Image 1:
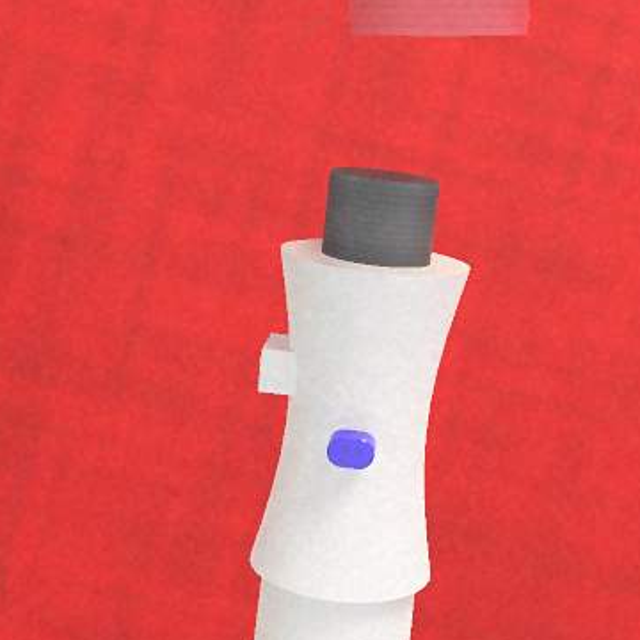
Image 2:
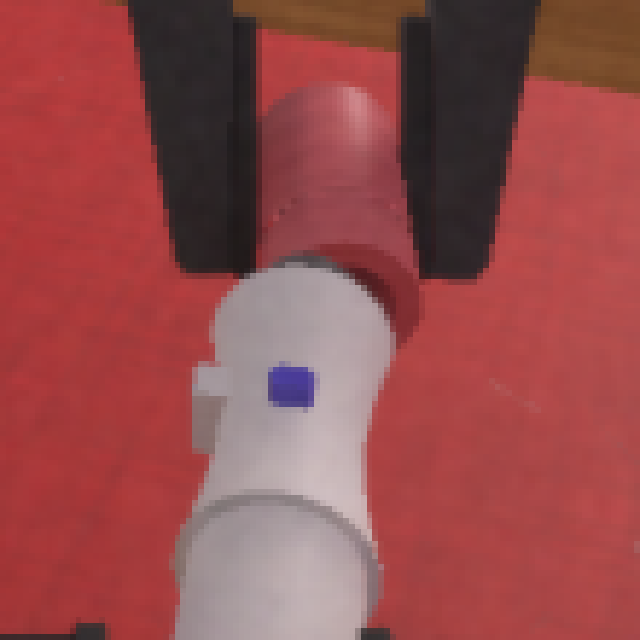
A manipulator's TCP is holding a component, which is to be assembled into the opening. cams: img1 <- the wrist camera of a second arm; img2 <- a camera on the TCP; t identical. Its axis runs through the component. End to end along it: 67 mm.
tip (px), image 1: (385, 175)
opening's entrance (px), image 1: (439, 34)
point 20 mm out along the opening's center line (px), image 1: (439, 299)
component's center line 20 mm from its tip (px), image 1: (353, 450)
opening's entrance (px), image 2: (342, 307)
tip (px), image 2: (307, 292)
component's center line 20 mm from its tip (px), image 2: (287, 475)
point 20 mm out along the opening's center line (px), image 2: (361, 485)
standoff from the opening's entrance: 9.3 mm
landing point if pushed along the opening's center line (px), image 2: (301, 217)
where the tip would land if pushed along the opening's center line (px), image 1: (383, 36)

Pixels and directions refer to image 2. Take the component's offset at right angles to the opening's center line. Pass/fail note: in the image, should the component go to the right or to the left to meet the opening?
To the right

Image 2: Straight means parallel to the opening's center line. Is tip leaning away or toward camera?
away

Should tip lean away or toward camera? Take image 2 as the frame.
toward

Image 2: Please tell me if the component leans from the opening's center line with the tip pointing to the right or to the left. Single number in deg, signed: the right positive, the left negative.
7

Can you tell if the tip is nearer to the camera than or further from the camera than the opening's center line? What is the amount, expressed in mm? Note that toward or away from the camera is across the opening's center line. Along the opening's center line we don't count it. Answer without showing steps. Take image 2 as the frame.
nearer, 9.3 mm

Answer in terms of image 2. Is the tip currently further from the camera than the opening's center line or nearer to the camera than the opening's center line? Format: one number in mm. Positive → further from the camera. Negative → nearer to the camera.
-9.3
